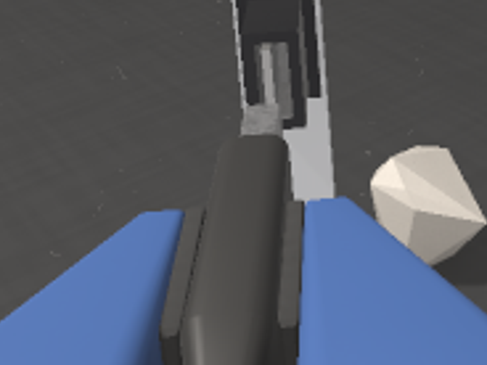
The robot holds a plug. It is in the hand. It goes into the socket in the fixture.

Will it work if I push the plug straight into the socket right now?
Yes. It's lined up and straight, so push it straight in.
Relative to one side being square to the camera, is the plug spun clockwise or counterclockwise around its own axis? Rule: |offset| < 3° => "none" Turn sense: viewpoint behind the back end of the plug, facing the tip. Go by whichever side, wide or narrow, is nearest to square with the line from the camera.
Counterclockwise
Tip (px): (266,145)
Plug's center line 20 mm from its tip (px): (254,242)
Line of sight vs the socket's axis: 27°
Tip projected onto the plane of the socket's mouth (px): (274,82)
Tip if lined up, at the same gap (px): (266,144)
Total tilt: 0°
